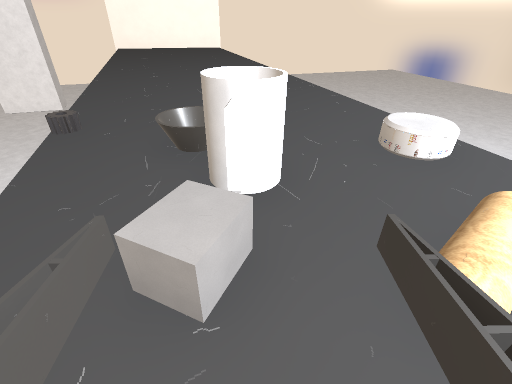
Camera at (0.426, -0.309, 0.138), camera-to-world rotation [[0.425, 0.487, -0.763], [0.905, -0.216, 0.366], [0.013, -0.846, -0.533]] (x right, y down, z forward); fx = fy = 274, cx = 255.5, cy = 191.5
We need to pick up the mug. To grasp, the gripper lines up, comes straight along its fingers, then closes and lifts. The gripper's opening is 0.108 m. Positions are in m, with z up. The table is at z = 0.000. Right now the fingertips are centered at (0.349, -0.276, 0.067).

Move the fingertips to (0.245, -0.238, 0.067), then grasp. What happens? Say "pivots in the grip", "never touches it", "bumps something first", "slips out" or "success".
success

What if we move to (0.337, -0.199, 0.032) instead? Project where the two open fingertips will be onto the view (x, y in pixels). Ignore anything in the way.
(267, 230) and (444, 228)

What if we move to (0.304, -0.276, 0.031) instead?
(125, 233) and (307, 231)
